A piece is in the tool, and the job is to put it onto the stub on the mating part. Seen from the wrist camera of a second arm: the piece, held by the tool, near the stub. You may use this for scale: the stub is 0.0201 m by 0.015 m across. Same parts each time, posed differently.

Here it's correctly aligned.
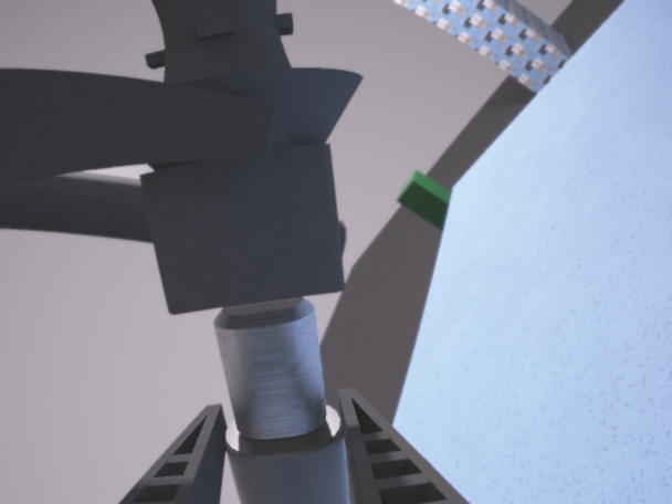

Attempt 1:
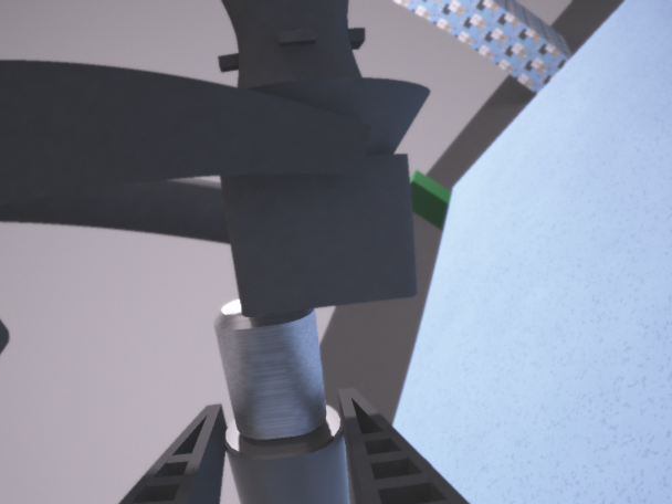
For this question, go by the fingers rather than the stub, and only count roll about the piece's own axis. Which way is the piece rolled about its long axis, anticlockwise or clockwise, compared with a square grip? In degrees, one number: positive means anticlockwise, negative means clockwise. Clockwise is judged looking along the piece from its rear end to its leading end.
0
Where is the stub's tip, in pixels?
x=262, y=303

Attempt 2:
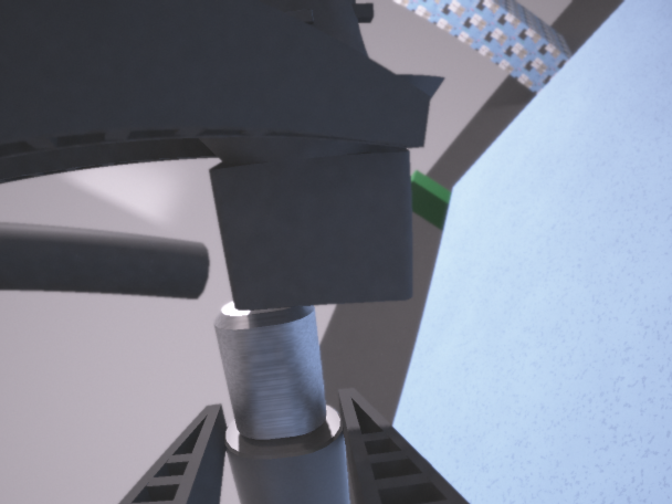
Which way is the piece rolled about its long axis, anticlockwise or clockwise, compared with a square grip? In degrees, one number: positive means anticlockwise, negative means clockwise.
-29
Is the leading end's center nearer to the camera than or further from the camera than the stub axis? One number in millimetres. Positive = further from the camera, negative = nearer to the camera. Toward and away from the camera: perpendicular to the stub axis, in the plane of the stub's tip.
-0.8
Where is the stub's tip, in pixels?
x=262, y=303

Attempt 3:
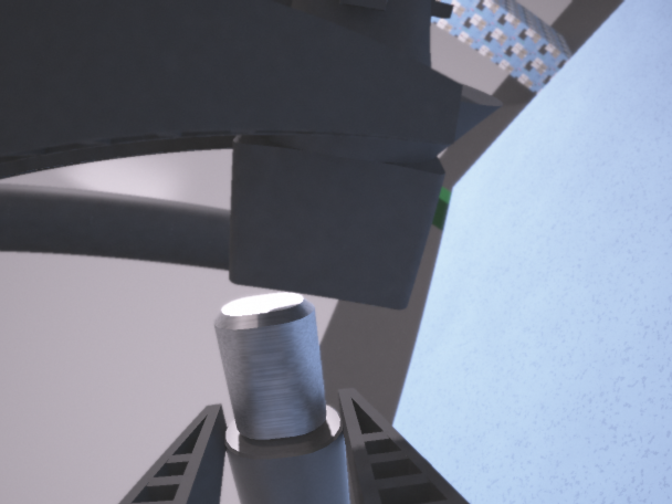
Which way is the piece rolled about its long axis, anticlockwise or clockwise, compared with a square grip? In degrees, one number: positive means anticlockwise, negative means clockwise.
-15
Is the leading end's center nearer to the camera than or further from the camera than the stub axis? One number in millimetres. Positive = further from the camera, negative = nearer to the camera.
-1.1
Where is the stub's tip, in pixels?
x=262, y=303

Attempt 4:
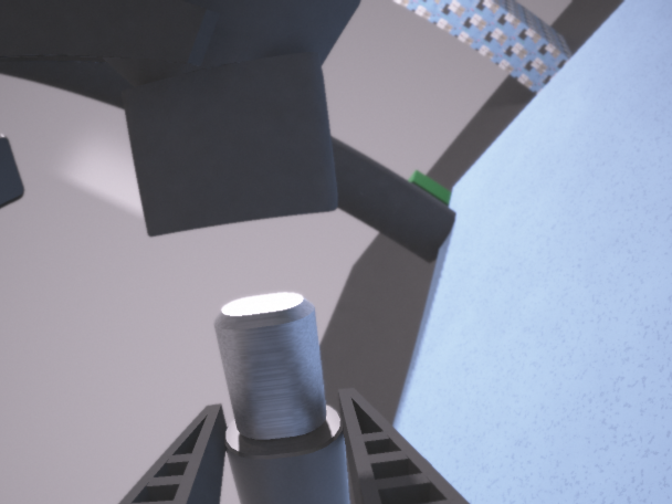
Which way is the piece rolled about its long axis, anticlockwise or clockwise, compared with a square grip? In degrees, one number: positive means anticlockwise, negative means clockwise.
14
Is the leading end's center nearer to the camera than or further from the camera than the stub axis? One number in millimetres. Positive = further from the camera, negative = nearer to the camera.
-2.8
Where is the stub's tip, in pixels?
x=262, y=303

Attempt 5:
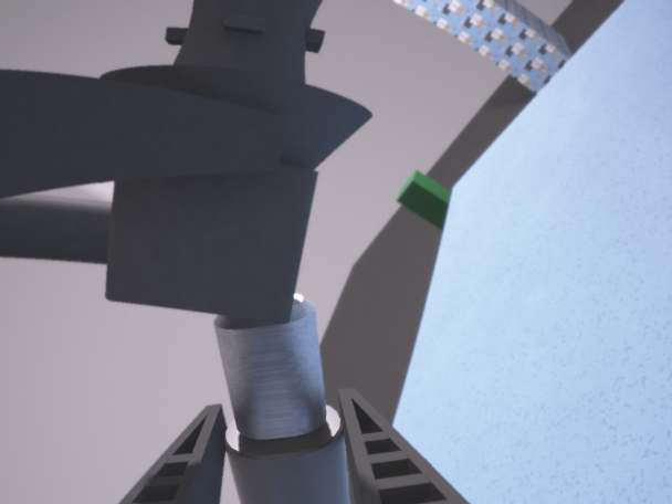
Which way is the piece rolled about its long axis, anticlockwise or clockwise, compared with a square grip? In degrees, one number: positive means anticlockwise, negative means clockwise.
-7
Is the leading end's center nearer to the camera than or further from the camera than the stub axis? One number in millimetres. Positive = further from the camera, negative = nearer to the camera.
-3.6
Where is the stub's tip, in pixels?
x=262, y=303

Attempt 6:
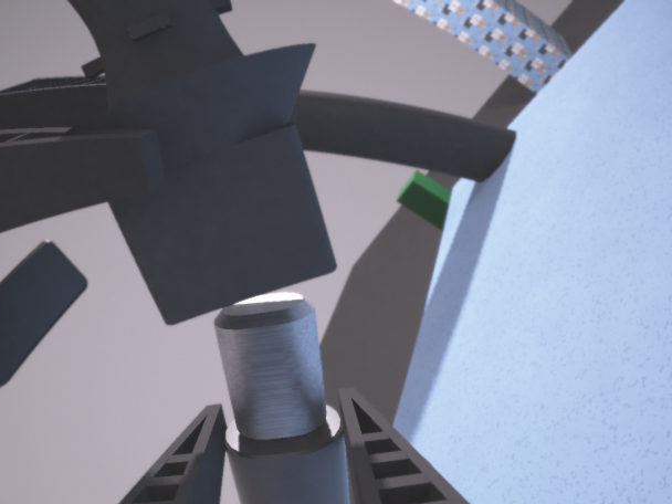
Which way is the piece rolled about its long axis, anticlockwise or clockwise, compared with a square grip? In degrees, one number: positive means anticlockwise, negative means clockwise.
29
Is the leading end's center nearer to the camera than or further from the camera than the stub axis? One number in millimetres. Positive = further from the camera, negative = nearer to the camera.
-1.1
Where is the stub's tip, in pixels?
x=262, y=303

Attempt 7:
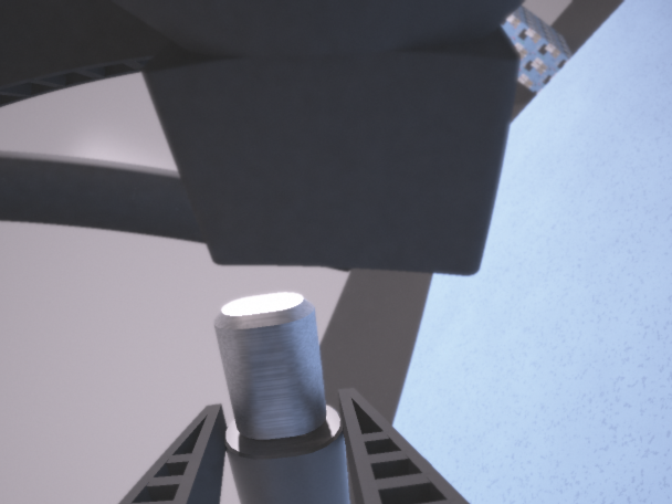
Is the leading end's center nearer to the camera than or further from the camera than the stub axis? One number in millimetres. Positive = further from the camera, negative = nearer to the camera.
-26.8
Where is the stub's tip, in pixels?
x=262, y=303
